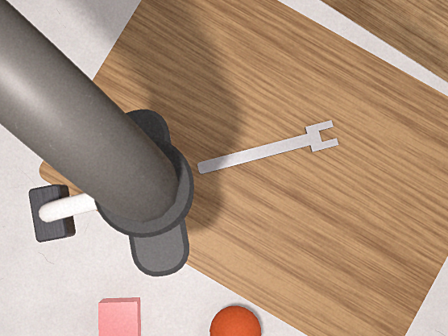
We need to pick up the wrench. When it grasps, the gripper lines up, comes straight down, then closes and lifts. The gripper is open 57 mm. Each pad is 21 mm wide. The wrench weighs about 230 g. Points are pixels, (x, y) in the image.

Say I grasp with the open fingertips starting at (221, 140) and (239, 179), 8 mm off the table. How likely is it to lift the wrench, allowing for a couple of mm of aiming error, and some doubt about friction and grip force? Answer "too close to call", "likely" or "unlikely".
too close to call
